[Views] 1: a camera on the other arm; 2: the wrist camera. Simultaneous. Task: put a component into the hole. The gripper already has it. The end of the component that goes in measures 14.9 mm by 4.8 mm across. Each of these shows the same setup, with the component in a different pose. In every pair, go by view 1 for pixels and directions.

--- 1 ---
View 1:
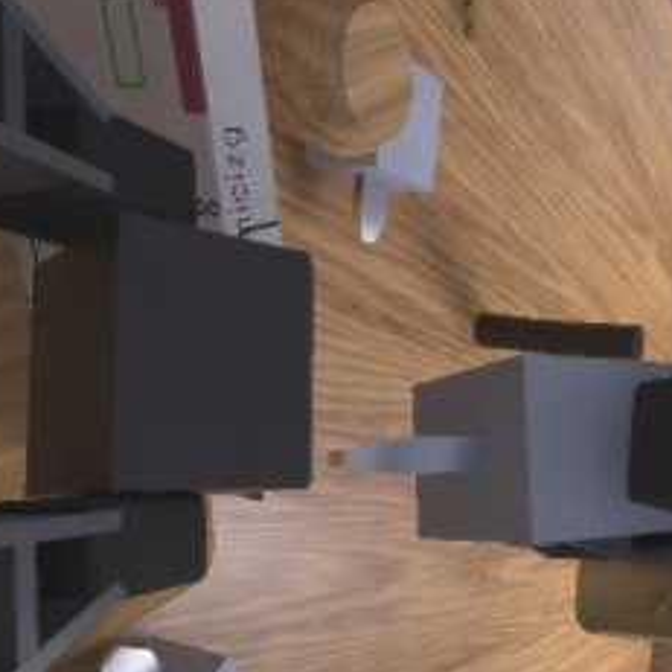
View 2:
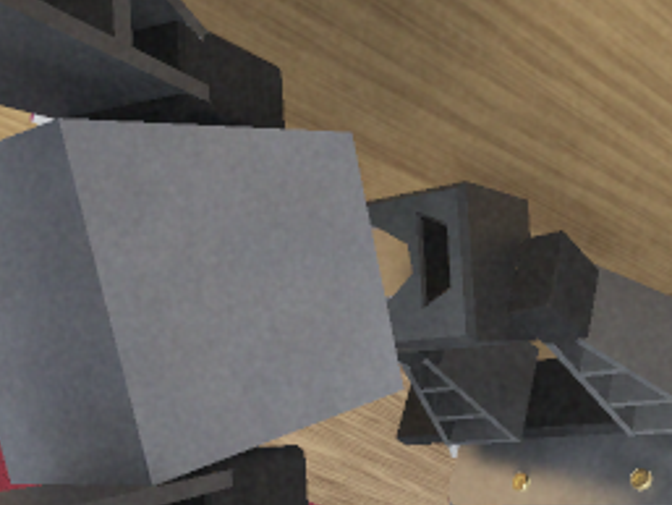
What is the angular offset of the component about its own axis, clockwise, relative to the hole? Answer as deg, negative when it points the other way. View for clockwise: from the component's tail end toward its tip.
0
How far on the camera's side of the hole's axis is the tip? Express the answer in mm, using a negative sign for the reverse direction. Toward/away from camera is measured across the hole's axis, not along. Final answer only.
2
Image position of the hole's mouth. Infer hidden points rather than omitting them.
(254, 438)
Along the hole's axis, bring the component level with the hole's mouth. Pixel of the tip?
(260, 457)

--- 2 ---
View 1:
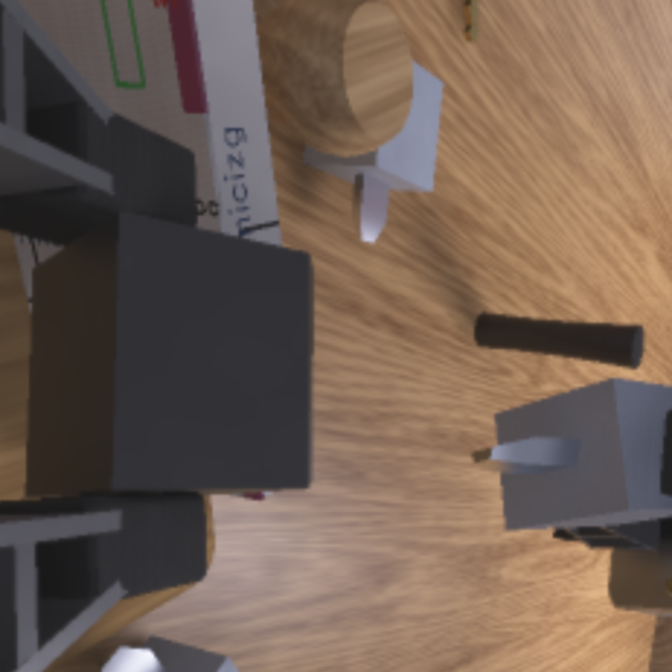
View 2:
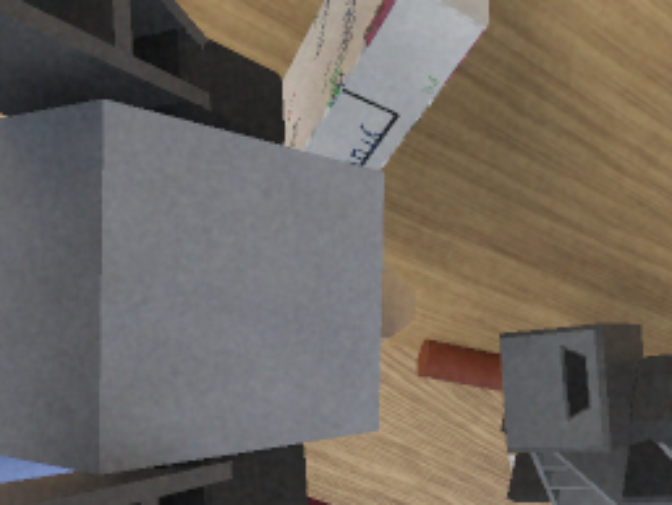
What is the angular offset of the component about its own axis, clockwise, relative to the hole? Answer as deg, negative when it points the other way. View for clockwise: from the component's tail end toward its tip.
7
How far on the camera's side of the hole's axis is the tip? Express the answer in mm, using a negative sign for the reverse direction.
-16
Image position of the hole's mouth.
(254, 438)
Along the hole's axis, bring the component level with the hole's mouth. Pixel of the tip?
(201, 445)
